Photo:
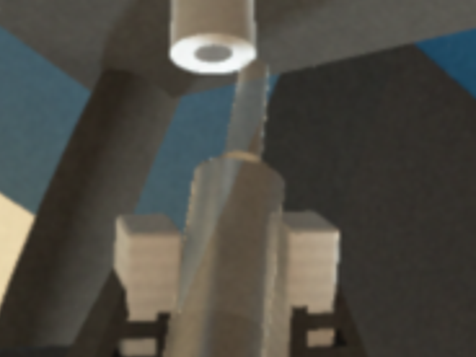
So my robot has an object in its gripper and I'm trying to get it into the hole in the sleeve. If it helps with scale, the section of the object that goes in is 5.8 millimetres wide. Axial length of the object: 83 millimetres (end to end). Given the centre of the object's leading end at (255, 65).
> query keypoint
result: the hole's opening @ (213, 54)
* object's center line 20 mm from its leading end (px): (239, 178)
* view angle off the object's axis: 59.0°
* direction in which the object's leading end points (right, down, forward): [0.15, -0.79, 0.60]
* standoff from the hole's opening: 2.9 mm
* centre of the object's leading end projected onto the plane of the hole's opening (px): (254, 50)
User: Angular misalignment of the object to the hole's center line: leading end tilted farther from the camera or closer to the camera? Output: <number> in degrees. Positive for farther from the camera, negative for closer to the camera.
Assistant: 4.7
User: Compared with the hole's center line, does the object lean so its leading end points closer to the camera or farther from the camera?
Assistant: farther
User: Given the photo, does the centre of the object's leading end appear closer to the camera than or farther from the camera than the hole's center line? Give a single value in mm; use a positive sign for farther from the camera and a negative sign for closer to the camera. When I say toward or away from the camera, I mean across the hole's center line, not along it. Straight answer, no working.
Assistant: -1.1
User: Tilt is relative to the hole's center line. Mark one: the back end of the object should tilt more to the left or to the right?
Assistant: right
